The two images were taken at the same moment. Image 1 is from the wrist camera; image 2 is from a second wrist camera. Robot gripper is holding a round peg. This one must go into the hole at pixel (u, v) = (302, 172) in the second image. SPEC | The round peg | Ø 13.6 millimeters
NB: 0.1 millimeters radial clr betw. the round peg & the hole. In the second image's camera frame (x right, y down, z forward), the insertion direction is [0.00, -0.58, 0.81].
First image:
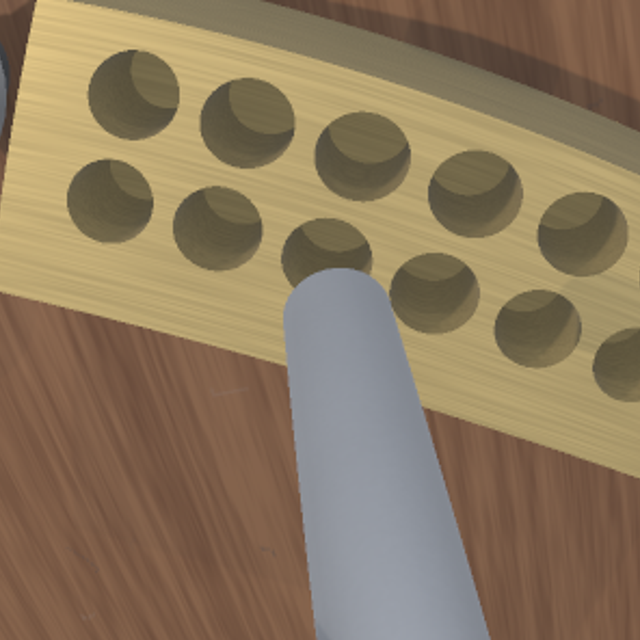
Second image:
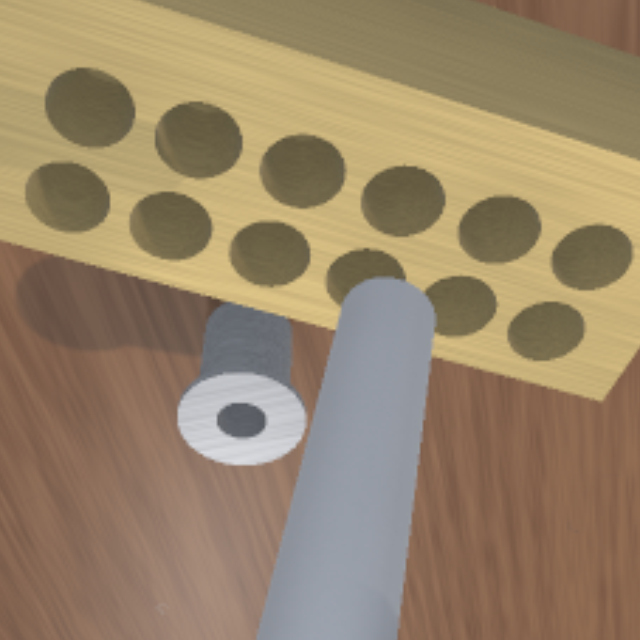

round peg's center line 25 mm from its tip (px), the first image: [358, 423]
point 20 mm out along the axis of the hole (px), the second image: [301, 244]
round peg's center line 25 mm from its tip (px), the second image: [367, 427]
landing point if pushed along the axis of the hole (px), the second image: [380, 214]
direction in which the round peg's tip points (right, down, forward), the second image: [0.17, -0.52, 0.84]
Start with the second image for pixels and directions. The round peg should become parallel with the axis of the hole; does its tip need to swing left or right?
left
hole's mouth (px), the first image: [434, 294]
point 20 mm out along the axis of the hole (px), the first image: [436, 351]
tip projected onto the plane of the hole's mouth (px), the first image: [350, 244]
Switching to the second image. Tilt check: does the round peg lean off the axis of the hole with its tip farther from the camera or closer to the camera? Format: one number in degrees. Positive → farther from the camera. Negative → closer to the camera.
4
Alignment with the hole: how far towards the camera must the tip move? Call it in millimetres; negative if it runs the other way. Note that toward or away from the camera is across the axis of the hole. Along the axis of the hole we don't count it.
8.8
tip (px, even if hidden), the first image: [336, 312]
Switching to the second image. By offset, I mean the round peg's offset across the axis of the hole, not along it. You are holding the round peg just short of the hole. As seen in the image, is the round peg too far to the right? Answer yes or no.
Yes
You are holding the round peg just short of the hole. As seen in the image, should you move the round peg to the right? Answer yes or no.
No
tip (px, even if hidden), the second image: [388, 312]
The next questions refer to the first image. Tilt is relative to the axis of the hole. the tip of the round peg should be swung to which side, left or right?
right
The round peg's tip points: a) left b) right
a
